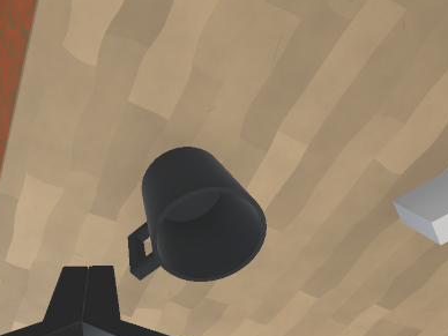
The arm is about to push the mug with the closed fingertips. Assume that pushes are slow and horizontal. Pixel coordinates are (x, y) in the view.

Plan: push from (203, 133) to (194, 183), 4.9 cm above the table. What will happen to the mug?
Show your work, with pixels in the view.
In the view, it goes mostly down.
The center of mass is at (186, 209). Projected to the push's height, it's at (189, 217).
The push's line passes through the center of mass.
Pushing down, through the center of mass, slides it with almost no turn.
Answer: It slides along with almost no turn.
